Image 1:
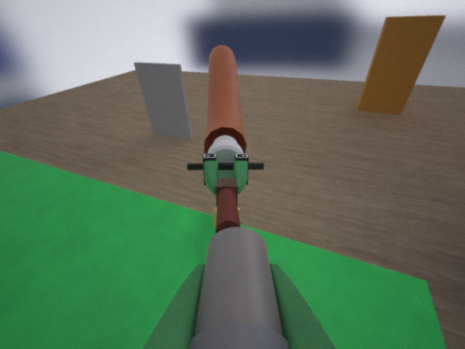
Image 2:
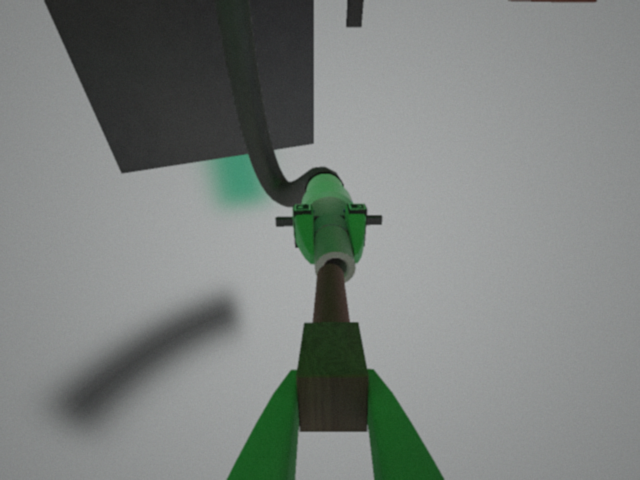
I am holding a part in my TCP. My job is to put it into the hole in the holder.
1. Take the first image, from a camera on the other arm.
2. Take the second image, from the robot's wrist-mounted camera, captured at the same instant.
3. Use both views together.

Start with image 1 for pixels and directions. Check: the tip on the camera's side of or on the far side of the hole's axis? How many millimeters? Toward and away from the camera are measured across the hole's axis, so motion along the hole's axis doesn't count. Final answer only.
13 mm to the far side
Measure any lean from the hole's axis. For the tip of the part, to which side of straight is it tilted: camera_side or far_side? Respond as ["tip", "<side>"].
["tip", "camera_side"]
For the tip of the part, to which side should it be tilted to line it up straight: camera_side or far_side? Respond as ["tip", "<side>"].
["tip", "far_side"]
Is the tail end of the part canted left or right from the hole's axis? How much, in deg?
3° left
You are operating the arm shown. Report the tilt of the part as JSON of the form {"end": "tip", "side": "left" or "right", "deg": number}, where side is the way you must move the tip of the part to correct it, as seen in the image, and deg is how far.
{"end": "tip", "side": "left", "deg": 3}
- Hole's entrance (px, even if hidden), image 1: (237, 249)
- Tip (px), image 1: (228, 232)
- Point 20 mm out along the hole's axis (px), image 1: (236, 225)
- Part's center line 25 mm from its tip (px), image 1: (227, 216)
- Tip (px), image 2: (330, 276)
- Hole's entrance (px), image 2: (335, 269)
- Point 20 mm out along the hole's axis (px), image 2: (337, 285)
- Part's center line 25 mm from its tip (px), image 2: (330, 293)
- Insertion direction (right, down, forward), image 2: [-0.03, -0.46, 0.89]
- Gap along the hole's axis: 27 mm
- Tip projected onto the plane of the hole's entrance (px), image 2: (328, 254)
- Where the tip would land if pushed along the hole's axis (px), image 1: (227, 266)
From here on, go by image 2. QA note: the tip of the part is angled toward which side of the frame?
Right
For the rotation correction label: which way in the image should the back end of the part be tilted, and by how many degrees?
Right, 2°
